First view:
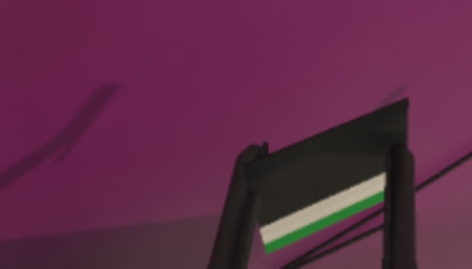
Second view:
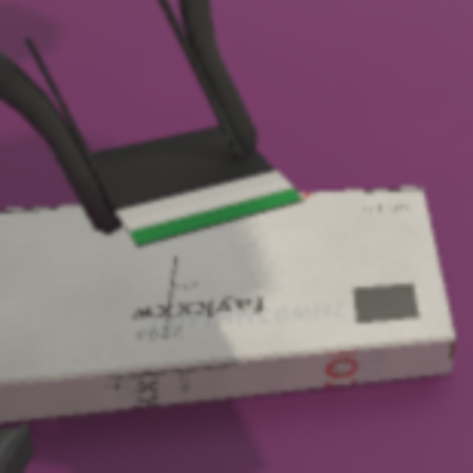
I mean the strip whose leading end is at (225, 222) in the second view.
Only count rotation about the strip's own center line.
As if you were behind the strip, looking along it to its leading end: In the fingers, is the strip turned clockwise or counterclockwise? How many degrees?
22.2° counterclockwise
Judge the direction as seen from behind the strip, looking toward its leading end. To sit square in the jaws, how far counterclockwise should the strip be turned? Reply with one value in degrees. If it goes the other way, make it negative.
-22.2
